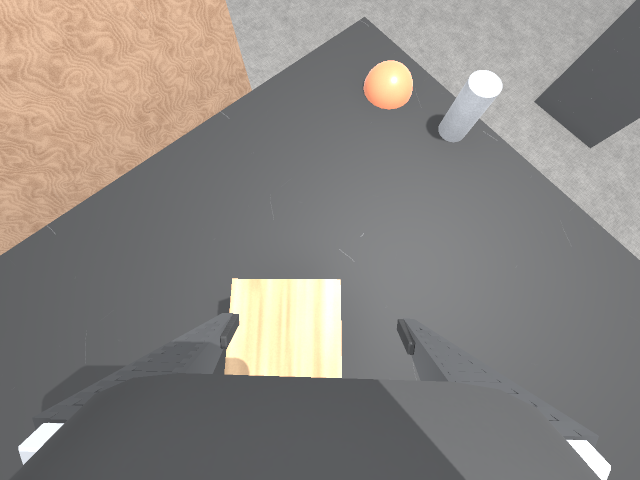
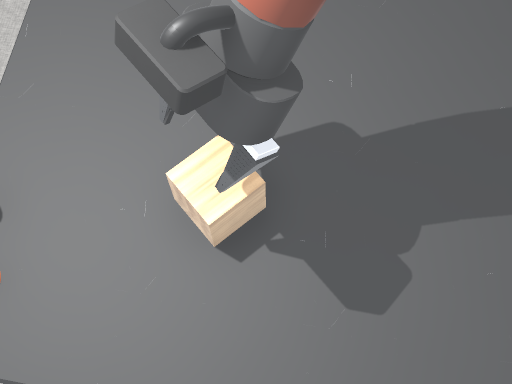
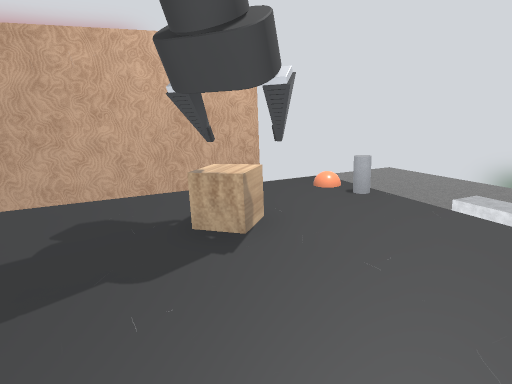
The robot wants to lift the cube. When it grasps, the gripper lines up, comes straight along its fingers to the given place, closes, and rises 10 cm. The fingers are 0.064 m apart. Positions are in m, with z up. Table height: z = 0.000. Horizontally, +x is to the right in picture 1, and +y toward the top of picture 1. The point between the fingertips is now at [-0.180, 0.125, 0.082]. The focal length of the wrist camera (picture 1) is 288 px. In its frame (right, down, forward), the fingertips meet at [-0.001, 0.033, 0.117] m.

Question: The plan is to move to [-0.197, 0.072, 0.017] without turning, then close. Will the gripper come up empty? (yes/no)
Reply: yes

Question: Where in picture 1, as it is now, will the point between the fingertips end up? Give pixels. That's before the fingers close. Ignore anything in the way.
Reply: [288, 413]

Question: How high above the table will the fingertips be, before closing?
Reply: 0.017 m
